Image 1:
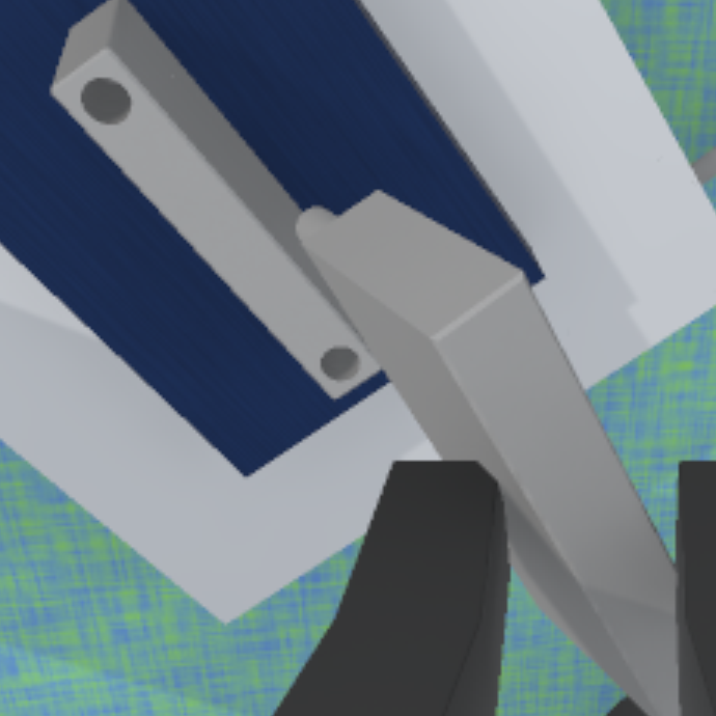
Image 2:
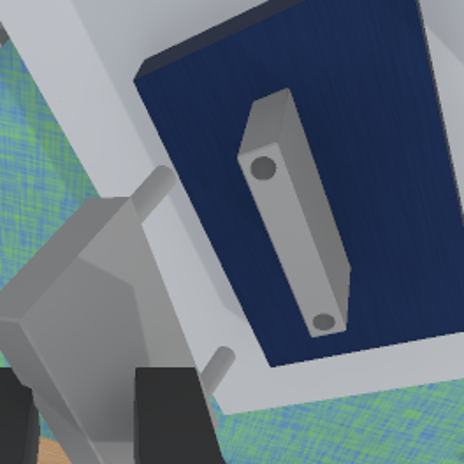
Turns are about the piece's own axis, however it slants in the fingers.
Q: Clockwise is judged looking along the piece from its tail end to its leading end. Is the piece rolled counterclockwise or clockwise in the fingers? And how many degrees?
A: Counterclockwise, 25 degrees

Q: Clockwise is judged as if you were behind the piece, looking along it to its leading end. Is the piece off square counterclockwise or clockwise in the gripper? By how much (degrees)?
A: Counterclockwise, 25 degrees

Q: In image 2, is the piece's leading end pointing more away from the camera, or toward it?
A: Away

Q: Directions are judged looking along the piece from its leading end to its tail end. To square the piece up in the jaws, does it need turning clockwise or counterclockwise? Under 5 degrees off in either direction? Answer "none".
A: Counterclockwise

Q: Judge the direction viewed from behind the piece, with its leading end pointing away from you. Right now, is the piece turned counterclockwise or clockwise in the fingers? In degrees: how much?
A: Counterclockwise, 25 degrees

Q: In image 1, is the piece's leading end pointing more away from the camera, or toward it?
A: Away
